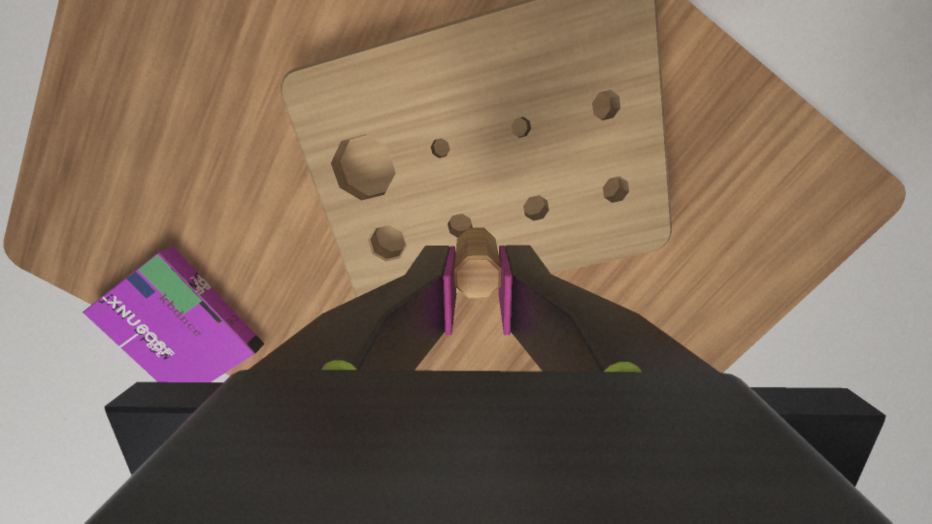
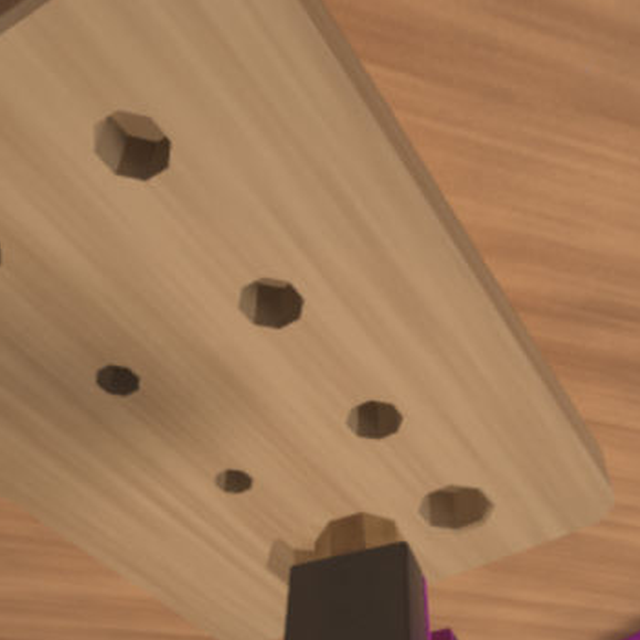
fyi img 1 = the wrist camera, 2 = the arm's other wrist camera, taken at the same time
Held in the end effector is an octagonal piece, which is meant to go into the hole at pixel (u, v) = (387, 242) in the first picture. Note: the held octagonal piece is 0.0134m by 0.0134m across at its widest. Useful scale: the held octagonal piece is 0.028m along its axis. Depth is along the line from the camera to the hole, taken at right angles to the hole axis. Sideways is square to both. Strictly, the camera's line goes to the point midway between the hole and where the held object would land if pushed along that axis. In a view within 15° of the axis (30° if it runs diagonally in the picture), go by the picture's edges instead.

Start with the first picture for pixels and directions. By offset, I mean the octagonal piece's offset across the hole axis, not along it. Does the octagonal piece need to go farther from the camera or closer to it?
Farther from the camera, by 24.0 mm.
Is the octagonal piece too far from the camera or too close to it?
Too close to the camera, by 24.0 mm.
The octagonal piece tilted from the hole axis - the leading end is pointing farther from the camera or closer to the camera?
closer
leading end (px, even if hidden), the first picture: [476, 245]
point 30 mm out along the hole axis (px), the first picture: [369, 266]
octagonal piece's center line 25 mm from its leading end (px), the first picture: [477, 274]
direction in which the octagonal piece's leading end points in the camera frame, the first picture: [0.02, -0.39, 0.92]
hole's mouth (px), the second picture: [454, 510]
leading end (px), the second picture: [359, 537]
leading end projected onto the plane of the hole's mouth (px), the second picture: [357, 397]
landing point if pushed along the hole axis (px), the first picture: [476, 223]
